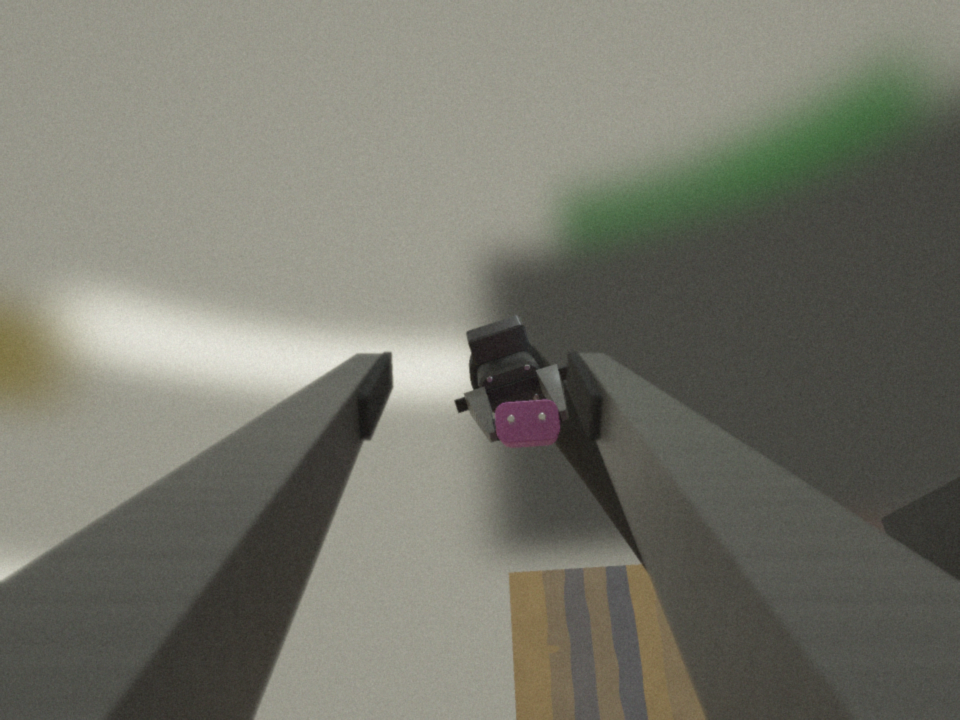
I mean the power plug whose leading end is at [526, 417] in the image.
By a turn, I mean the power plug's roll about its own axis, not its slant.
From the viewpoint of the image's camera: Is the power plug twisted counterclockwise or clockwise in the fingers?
Clockwise
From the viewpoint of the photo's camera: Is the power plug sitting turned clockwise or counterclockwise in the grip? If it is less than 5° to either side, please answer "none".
Clockwise
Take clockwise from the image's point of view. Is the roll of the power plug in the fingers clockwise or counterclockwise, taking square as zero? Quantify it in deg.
13.4° clockwise
